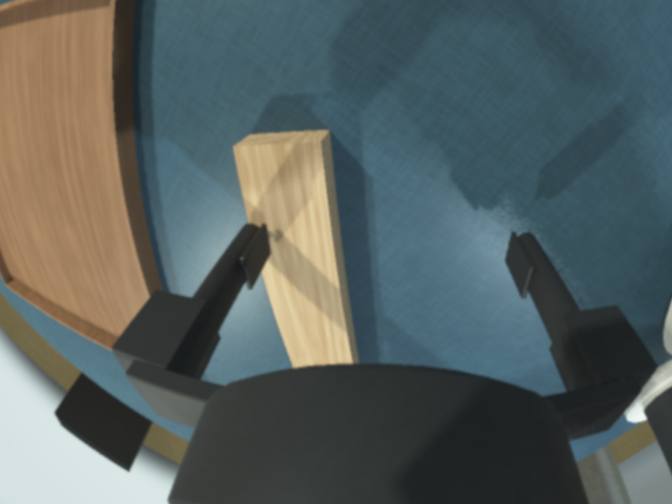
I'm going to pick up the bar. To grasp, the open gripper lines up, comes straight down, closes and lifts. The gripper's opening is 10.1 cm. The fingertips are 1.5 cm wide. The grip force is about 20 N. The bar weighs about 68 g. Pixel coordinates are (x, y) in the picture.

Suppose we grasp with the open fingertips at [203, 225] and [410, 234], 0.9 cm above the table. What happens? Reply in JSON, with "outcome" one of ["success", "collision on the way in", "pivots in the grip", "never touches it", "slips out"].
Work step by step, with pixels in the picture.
Way in: clear.
The fingers overlap it by 0.9 cm from their tips.
Width at the pads: 3.6 cm
Once gripped, the pads press on it head-on.
Weight: about 68 g
Center of mass: [310, 299], 4.2 cm horizontally from the middle of where it's gripped
The pads can hold that.
Answer: {"outcome": "success"}
